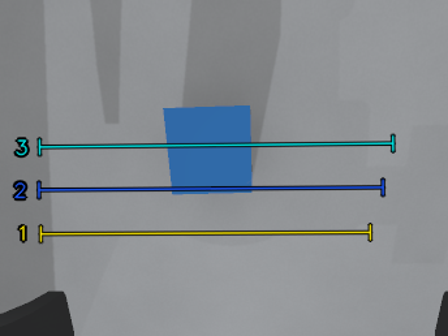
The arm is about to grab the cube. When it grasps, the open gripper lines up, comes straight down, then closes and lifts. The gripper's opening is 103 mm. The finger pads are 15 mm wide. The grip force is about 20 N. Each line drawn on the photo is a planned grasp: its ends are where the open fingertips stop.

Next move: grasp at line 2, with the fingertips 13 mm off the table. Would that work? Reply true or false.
true
